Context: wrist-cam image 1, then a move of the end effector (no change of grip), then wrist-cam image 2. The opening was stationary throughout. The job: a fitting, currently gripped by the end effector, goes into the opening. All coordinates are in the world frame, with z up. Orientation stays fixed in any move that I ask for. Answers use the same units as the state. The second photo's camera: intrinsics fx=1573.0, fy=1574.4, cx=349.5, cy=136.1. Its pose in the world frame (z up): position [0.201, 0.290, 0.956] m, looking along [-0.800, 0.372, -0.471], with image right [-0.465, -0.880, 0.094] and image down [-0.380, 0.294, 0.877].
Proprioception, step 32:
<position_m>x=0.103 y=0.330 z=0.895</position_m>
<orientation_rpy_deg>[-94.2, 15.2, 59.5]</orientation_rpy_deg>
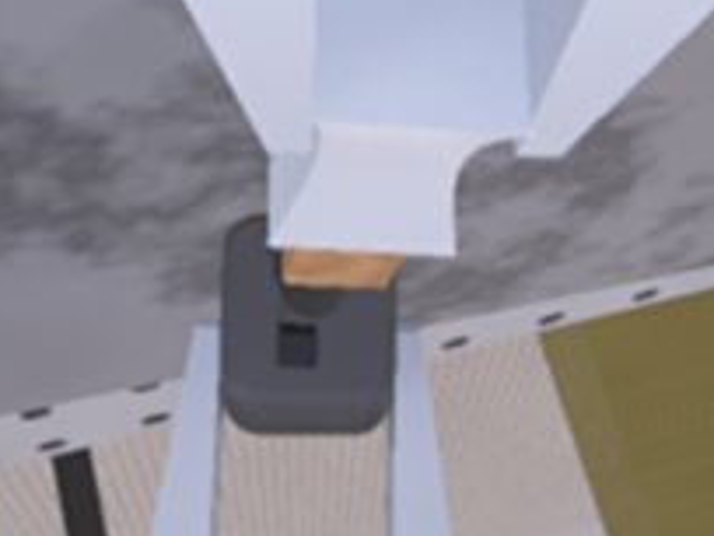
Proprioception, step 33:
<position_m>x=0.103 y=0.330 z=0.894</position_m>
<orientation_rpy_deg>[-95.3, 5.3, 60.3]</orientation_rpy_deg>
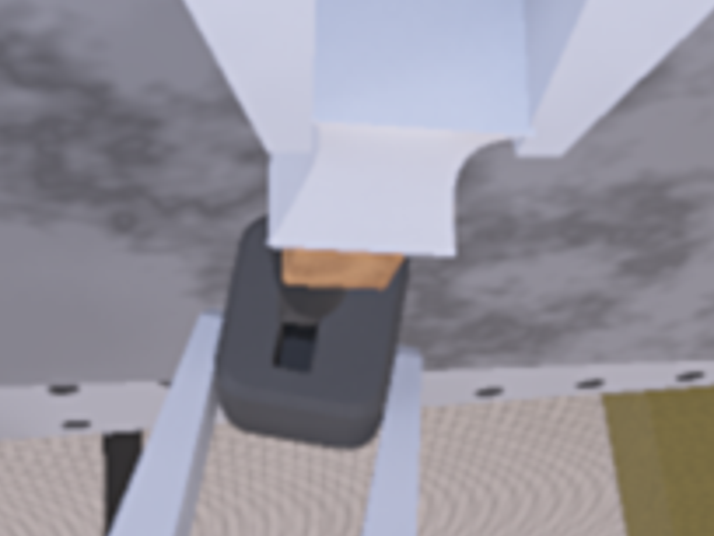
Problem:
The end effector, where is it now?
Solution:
x=0.103 y=0.330 z=0.894
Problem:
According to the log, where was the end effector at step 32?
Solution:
x=0.103 y=0.330 z=0.895
